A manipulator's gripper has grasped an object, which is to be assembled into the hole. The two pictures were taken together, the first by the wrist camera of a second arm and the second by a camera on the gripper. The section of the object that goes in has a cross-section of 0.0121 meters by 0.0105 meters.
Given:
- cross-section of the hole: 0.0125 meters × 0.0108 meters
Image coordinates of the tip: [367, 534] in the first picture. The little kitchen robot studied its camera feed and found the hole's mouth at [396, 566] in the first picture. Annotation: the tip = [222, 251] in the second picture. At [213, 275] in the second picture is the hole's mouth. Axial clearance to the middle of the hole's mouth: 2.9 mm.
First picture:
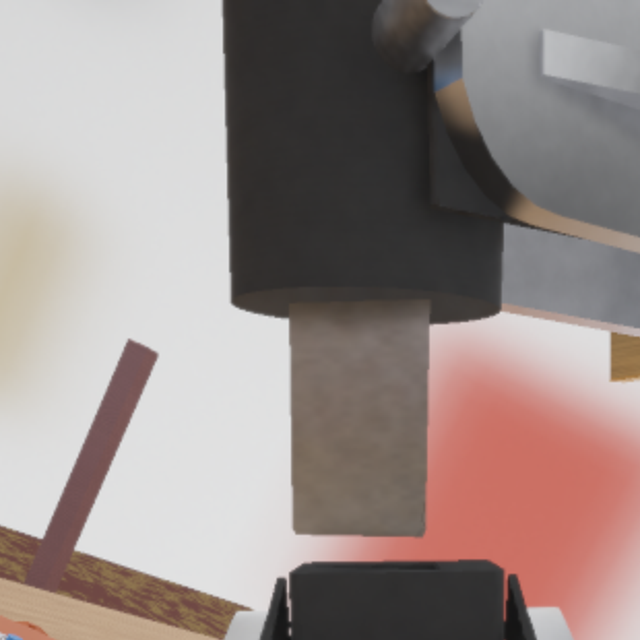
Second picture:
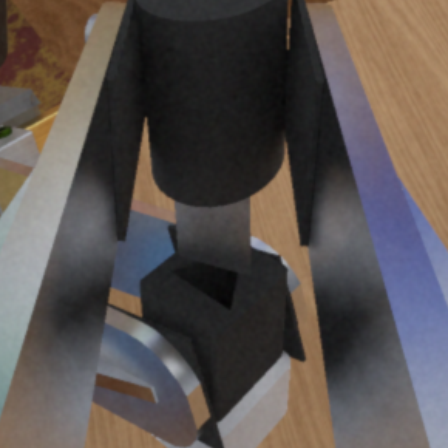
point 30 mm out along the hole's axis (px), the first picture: [392, 212]
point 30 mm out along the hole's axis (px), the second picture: [213, 119]
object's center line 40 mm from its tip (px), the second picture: [213, 28]
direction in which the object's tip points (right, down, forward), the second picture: [0.07, 0.85, 0.52]
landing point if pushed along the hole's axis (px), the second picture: [222, 265]
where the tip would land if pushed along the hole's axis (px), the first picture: [367, 566]
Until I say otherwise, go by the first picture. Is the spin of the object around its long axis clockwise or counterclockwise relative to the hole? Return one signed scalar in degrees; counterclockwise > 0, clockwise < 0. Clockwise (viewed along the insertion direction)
+18
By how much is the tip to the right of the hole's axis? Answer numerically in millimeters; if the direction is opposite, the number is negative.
-3
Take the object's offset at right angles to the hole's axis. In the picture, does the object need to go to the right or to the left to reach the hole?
It needs to go to the right.
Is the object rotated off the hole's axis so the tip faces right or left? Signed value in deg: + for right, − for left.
-1
